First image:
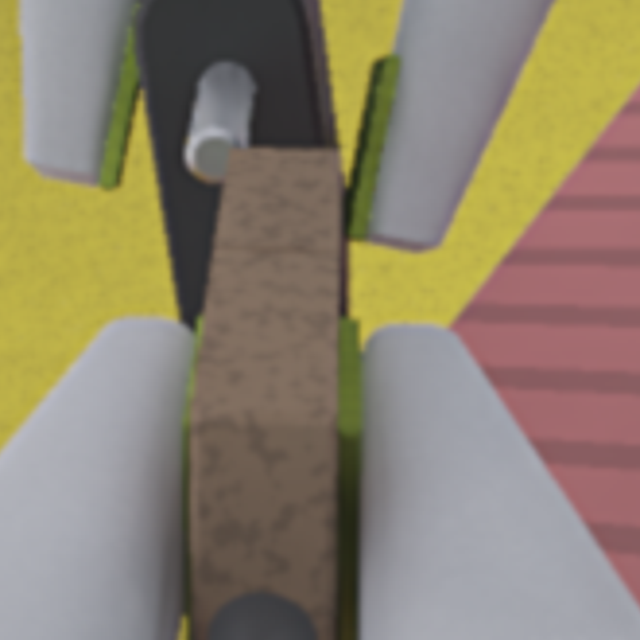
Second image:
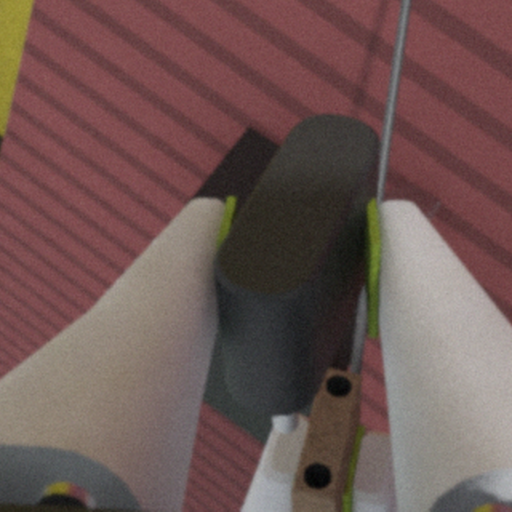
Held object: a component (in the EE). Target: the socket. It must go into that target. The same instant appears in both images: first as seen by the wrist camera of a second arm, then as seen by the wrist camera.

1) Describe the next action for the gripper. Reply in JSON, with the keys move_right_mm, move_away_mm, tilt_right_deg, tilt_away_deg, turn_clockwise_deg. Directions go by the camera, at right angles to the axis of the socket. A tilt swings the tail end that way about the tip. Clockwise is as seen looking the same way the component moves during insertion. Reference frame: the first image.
{"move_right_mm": 4.2, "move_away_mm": -1.5, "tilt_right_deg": 0, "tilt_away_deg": 0, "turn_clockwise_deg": -8}
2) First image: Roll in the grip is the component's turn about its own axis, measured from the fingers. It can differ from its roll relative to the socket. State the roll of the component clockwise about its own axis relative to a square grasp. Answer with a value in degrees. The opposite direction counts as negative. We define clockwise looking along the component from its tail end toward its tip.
19.3
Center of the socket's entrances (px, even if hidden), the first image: (284, 325)
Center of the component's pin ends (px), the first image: (232, 274)
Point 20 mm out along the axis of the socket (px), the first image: (291, 222)
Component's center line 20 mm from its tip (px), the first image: (244, 183)
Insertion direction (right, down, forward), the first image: [-0.11, 0.33, -0.94]
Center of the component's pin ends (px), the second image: (305, 379)
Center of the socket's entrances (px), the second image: (328, 429)
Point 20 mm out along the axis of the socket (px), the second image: (328, 361)
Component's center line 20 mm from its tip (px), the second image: (304, 305)
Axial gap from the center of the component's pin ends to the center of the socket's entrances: 11.9 mm
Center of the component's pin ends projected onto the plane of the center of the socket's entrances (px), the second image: (306, 418)
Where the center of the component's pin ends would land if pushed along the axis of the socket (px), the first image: (224, 338)
